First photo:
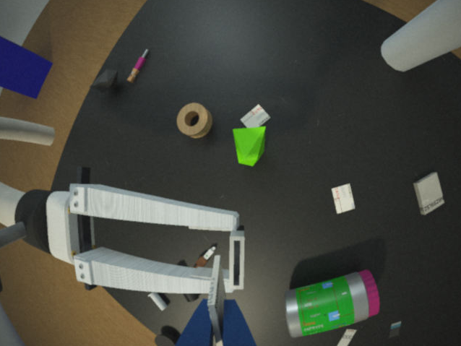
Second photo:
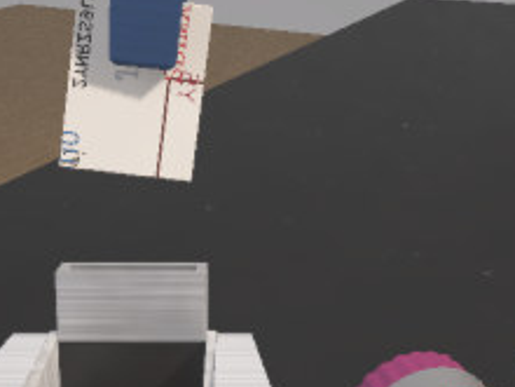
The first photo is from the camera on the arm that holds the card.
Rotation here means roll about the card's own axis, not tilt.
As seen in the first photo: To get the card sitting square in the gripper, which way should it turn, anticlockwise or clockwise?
Clockwise

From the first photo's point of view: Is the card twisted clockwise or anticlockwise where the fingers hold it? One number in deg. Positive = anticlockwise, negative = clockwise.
7

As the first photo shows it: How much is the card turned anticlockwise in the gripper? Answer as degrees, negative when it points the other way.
7

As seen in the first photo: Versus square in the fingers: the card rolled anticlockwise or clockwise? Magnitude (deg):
7° anticlockwise
